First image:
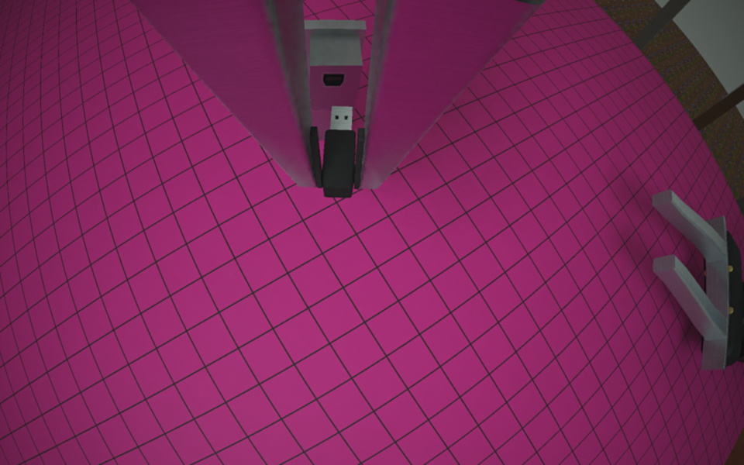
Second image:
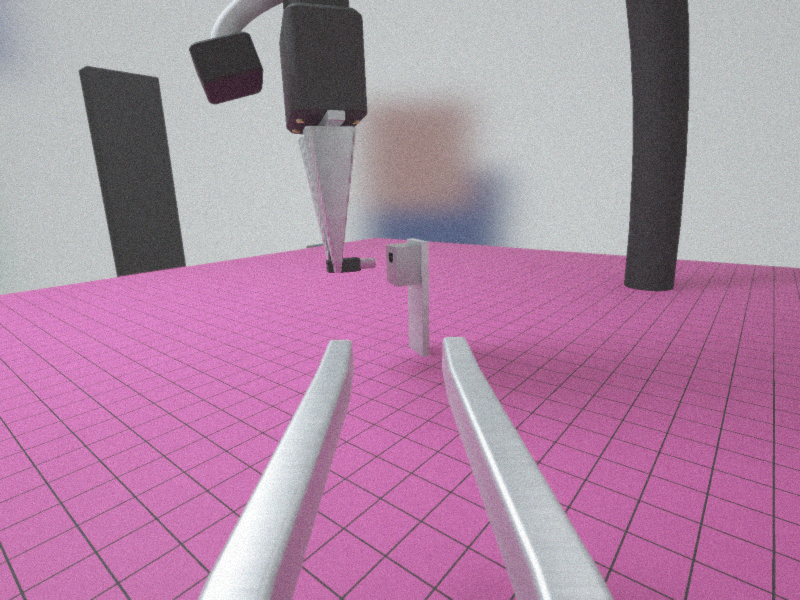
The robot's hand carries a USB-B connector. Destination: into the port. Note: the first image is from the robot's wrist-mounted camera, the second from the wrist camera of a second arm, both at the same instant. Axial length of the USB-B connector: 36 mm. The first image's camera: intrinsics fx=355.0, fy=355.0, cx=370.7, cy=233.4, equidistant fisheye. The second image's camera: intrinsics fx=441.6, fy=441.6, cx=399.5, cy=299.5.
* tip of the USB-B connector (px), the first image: [342, 111]
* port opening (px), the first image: [333, 80]
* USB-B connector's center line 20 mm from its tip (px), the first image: [339, 154]
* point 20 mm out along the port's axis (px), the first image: [335, 118]
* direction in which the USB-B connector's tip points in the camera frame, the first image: [0.01, -0.96, 0.29]
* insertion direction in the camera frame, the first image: [-0.09, -0.96, 0.27]
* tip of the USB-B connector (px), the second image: [374, 262]
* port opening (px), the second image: [390, 257]
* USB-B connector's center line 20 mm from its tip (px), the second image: [348, 264]
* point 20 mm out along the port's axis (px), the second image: [366, 259]
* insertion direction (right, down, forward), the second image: [0.91, -0.12, 0.39]
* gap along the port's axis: 15 mm
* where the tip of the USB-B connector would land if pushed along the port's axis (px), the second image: [392, 261]
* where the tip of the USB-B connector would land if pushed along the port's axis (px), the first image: [340, 83]
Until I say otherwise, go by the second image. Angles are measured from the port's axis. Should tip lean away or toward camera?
away
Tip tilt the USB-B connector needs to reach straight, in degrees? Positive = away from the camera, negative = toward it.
+5.9°
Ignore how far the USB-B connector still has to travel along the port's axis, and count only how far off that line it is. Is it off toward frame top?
No
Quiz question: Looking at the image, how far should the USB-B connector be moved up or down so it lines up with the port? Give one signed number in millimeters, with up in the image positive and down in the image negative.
+3 mm
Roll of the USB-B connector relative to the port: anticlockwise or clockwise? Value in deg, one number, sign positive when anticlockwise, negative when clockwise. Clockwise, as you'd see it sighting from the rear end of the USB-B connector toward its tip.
3.8
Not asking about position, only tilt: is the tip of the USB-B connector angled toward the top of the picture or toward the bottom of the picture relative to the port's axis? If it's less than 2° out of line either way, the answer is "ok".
ok
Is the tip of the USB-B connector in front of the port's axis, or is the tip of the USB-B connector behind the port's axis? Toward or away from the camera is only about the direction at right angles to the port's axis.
in front
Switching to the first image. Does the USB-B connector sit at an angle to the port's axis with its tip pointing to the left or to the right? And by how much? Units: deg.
6.0° right
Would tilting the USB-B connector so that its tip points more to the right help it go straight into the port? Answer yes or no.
no
